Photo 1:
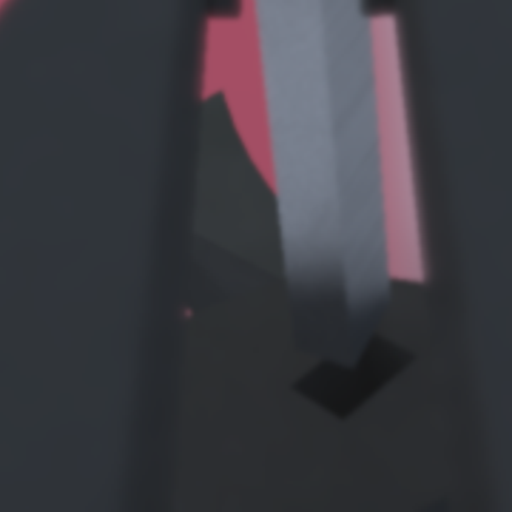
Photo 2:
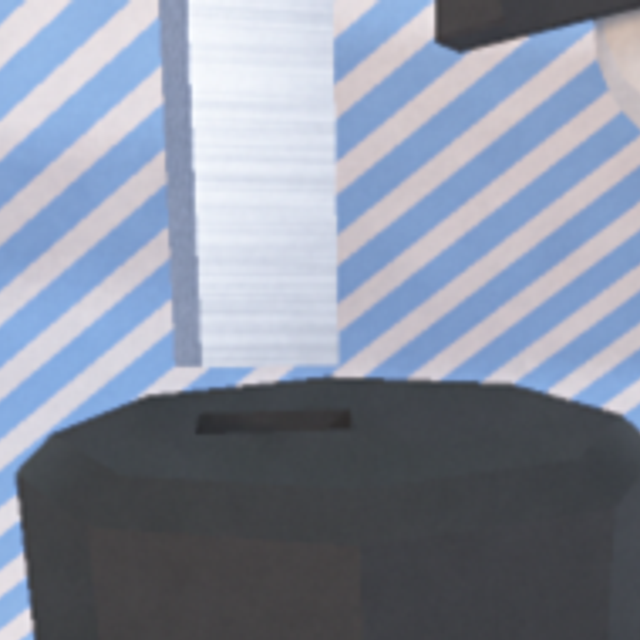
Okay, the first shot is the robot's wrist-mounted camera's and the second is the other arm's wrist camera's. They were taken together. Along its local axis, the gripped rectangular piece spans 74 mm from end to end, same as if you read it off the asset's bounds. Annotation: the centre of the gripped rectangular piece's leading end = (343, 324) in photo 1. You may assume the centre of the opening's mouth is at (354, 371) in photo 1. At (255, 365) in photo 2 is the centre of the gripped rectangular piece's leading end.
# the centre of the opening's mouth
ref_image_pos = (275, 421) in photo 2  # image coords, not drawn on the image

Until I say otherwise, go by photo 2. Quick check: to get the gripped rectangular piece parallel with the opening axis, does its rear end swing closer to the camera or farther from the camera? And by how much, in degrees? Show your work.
If it were straight, the gripped rectangular piece would be seen about 81° from end-on
It's seen about 89° from end-on
Its rear end leans 89 - 81 = 8° farther from the camera, so its tip points closer to the camera
Final answer: Closer, 8°
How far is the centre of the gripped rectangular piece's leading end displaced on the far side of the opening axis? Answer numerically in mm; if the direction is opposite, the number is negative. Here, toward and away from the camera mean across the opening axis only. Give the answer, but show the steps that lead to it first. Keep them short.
Photo 2: tip at (255, 365), opening at (275, 421)
Photo 1: tip at (343, 324), opening at (354, 371)
Let g be the gap along the axis, d the offset away from photo 2's camera, and s the offset to the right in photo 2
s ≈ -1.1 mm
In photo 2 it looks 3.5 mm out along the axis: 0.98 g + 0.19 d = 3.5
In photo 1 it looks 4.2 mm out along the axis: 0.77 g - 0.5 d - 0.4 s = 4.2
Solving: g = 3.9 mm, d = -1.6 mm
Final answer: -1.6
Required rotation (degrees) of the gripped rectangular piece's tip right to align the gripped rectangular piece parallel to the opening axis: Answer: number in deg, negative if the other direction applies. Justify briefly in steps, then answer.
Tip at (255, 365)
10 mm back along its center line: (250, 199)
If it were straight, that would be at (247, 199)
The difference has a component of 2.6 px right
At about 16.08 px/mm, that's 2.6 / 16.08 = 0.2 mm
Its rear end leans asin(0.2 / 10) = 1° that way, so its tip points left
Final answer: 1
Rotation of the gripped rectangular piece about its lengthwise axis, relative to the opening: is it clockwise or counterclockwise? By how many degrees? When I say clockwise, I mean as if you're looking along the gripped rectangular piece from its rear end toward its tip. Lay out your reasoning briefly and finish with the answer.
Across its tip, its midline runs from (188, 367) to (320, 364)
Matched to the opening, that would run from (185, 366) to (325, 364)
So it's rolled about 20° counterclockwise
Final answer: Counterclockwise, 20°
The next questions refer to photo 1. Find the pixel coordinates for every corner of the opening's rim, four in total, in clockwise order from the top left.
(289, 387), (364, 326), (418, 356), (343, 420)
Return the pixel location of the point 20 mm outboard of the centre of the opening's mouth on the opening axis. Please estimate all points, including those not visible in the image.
(319, 190)
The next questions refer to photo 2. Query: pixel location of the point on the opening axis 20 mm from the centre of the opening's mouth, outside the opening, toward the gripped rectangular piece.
(261, 89)
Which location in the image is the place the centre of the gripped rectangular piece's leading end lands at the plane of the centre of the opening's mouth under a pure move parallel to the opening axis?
(258, 426)
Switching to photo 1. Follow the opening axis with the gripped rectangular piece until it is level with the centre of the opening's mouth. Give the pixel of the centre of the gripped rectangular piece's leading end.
(350, 358)
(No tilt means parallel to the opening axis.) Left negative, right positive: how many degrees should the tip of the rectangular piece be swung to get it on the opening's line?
4°
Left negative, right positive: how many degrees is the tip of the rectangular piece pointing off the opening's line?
-4°
